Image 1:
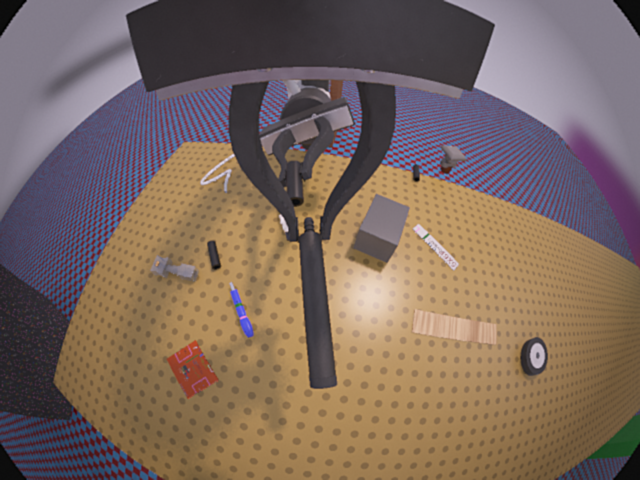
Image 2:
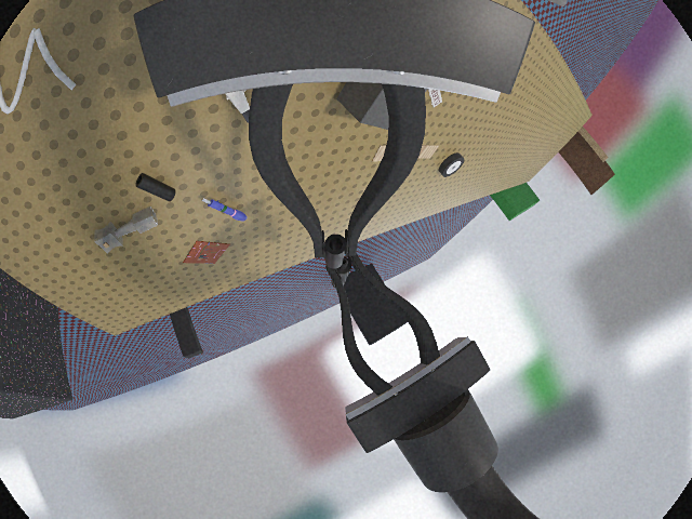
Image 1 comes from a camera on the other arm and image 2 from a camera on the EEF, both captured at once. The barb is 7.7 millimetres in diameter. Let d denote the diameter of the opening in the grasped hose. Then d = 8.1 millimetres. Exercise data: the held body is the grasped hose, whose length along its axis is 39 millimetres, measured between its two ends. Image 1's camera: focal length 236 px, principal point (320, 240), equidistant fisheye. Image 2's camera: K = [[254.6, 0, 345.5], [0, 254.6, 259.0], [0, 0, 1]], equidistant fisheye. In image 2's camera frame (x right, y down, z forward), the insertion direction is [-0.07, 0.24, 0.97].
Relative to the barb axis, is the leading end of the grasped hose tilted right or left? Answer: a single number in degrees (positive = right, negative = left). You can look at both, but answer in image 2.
0
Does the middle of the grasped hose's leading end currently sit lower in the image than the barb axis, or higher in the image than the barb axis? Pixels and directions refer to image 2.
lower
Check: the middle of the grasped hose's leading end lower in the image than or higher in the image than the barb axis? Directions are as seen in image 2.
lower
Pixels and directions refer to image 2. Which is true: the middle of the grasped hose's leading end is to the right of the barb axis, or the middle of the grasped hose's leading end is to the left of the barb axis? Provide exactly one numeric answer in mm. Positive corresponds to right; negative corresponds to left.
-8.2
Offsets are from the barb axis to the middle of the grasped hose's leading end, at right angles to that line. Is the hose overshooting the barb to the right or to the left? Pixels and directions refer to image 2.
left
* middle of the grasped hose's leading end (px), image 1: (295, 202)
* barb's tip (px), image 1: (308, 219)
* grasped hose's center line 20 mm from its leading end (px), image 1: (294, 182)
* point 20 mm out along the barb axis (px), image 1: (306, 196)
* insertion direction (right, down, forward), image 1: [0.09, 0.89, -0.44]
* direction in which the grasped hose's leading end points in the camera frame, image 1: [0.09, 0.89, -0.45]
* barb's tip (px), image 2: (343, 261)
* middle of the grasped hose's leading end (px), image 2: (334, 260)
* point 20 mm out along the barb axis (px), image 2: (345, 255)
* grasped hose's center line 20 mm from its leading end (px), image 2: (334, 252)
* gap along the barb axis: 16.3 mm
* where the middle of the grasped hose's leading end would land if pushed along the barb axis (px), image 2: (333, 265)
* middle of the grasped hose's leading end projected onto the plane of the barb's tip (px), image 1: (296, 220)
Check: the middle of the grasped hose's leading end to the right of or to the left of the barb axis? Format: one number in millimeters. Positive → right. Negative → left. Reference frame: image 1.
-8.8
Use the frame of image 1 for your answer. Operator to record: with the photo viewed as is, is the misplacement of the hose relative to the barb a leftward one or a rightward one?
Leftward
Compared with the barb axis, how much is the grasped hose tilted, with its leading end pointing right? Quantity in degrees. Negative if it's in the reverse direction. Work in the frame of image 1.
0
